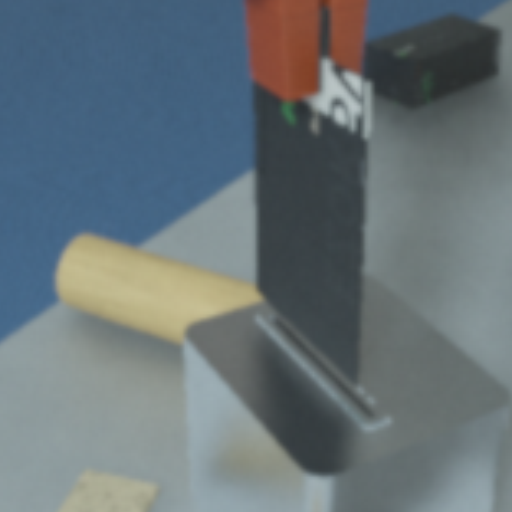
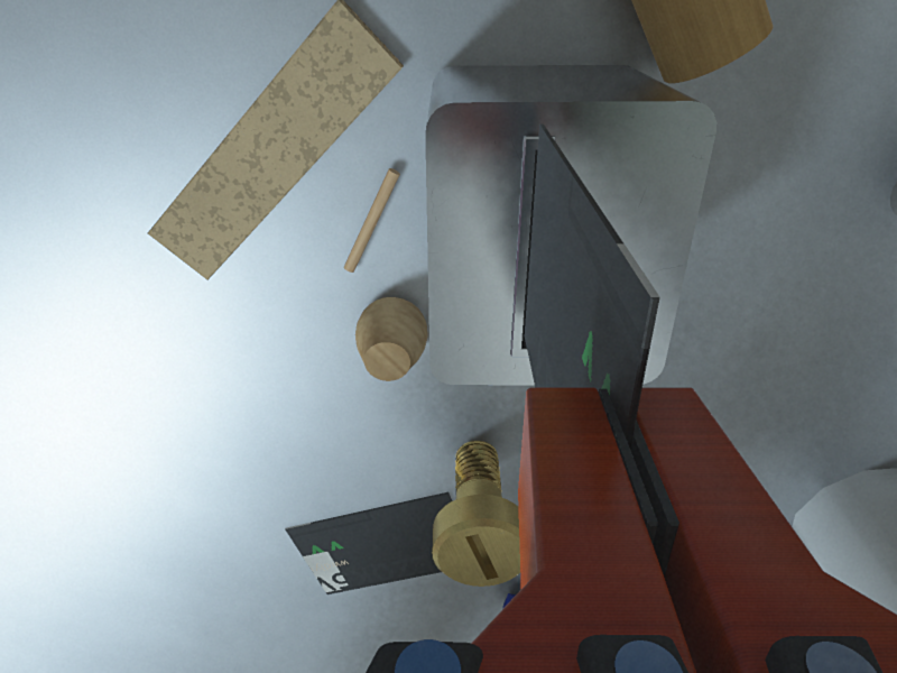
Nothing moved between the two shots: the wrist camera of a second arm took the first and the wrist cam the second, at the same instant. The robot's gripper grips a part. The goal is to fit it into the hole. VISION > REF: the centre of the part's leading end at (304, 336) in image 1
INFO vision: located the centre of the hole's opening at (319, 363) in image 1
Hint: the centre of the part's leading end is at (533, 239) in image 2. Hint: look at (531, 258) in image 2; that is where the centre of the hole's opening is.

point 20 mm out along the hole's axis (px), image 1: (321, 303)
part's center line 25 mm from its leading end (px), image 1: (305, 260)
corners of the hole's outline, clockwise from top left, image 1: (268, 317), (274, 315), (375, 415), (369, 417)
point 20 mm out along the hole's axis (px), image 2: (541, 294)
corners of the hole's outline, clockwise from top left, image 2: (535, 151), (543, 151), (528, 348), (521, 348)
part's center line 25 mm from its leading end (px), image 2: (547, 283)
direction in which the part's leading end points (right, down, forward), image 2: [0.01, -0.50, 0.86]
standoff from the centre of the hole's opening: 4.9 mm
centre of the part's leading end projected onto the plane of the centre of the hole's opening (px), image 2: (530, 232)
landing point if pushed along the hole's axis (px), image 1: (303, 350)
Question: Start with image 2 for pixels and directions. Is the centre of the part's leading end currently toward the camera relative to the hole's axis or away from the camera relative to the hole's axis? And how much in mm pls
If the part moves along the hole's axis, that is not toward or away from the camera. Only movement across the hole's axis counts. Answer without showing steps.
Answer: 7.0 mm toward
